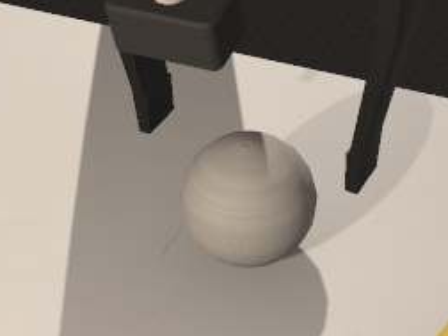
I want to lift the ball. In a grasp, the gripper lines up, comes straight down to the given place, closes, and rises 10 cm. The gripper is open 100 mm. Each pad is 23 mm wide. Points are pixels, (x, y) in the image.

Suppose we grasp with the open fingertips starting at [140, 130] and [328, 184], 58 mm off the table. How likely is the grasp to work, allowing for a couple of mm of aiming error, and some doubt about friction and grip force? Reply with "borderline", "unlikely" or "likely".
unlikely
